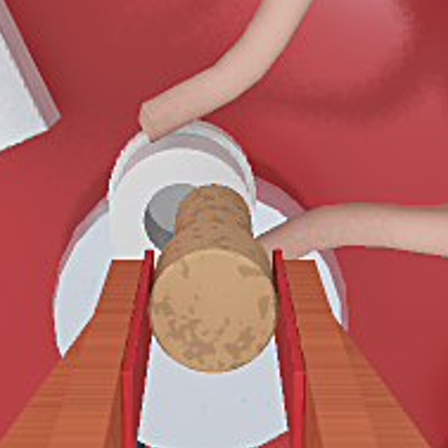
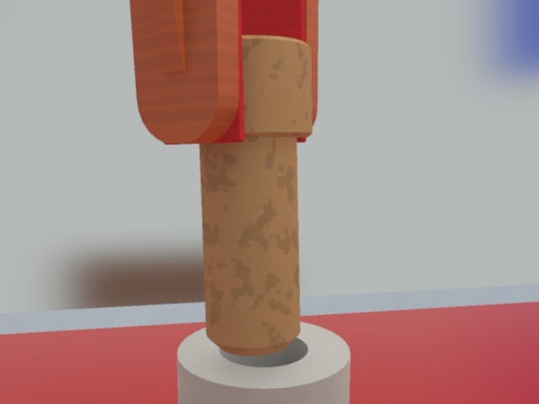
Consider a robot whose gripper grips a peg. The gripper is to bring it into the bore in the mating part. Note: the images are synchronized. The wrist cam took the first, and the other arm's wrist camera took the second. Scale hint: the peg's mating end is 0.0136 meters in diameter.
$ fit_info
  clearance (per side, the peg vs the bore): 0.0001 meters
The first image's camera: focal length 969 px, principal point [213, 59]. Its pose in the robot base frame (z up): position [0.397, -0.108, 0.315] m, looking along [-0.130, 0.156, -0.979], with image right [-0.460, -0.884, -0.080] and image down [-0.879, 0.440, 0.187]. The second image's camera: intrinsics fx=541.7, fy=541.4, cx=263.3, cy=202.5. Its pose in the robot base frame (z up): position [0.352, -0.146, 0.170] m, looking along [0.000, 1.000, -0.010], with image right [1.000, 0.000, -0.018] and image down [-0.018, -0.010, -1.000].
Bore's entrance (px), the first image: [181, 220]
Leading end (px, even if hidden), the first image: [213, 217]
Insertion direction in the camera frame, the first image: [-0.02, -0.11, 0.99]
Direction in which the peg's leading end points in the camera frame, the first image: [0.00, -0.15, 0.99]
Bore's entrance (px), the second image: [263, 348]
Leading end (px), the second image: [253, 343]
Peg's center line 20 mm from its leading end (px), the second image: [249, 205]
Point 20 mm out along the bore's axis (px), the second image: [263, 221]
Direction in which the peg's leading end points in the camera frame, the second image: [0.03, 0.99, 0.10]
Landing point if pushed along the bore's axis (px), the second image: [253, 363]
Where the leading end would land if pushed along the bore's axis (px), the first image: [212, 212]

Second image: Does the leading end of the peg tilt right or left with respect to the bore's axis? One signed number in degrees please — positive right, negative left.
1

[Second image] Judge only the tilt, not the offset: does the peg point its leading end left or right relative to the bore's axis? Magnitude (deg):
Right, 1°

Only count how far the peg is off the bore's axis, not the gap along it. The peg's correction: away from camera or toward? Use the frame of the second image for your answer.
Away from the camera.

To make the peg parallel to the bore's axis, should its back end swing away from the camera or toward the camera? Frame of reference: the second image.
Toward

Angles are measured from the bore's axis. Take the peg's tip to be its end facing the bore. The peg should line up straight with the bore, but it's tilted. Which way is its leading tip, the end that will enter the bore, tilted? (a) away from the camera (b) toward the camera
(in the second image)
b

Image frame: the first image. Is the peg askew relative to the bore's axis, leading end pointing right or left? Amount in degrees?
Right, 1°
